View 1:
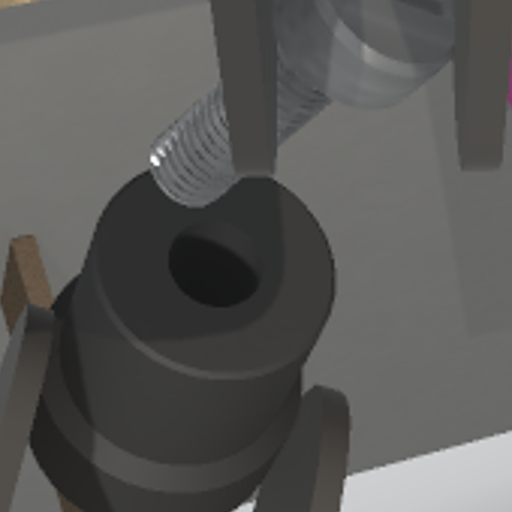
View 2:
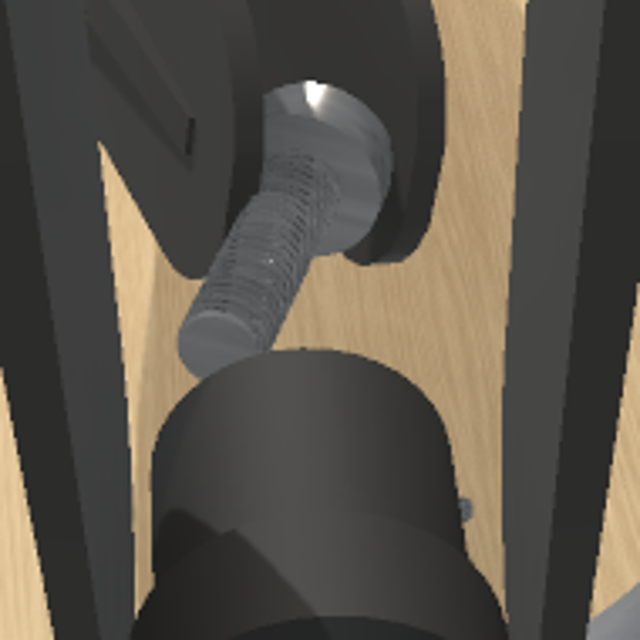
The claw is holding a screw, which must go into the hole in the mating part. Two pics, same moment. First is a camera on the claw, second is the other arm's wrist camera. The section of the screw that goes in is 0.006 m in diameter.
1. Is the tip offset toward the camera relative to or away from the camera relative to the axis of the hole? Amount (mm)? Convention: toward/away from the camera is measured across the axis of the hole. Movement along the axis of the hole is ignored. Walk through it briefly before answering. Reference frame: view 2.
View 2: tip at (218, 352), hole at (300, 465)
View 1: tip at (185, 169), hole at (215, 263)
Let g be the gap along the axis, d the offset away from view 2's camera, and s the offset to the right in view 2
s ≈ -4.6 mm
In view 2 it looks 7.7 mm out along the axis: 0.63 g - 0.78 d - 0.02 s = 7.7
In view 1 it looks 5.1 mm out along the axis: 0.51 g + 0.85 d + 0.13 s = 5.1
Solving: g = 11.7 mm, d = -0.3 mm
Final answer: toward, 0.3 mm
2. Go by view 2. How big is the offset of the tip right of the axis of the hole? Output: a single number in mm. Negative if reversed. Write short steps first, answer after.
Tip at (218, 352), hole at (300, 465)
Gap along the axis ≈ 11.6 mm
Pushed straight in, it lands at (225, 466)
Its miss has a component of 75.6 px left
Scale that way ≈ 16.47 px/mm
Offset = 75.6 / 16.47 = 4.6 mm
Final answer: -4.6
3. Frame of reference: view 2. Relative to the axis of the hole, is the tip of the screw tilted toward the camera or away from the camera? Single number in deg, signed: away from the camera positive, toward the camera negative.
-2
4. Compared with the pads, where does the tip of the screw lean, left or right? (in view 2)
left
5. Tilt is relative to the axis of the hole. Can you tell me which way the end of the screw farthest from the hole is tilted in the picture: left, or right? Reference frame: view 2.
Right
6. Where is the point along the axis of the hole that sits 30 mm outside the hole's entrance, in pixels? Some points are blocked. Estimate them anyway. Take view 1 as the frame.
(314, 36)
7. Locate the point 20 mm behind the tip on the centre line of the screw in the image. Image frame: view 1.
(341, 32)
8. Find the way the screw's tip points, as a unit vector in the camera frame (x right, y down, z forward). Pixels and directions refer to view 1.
[-0.52, 0.46, 0.72]
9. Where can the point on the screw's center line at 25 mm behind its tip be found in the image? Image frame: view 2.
(316, 155)
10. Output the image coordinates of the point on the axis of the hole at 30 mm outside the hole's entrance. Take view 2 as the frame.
(276, 194)
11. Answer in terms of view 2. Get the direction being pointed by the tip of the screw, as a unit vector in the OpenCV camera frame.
[-0.27, 0.63, -0.73]
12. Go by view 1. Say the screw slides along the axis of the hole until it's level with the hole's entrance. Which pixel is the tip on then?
(154, 250)
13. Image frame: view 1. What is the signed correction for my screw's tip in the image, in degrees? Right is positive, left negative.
17°
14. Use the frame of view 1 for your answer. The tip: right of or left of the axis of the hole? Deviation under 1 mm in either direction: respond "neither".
left
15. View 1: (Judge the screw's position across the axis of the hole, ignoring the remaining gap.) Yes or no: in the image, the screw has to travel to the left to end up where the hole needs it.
No
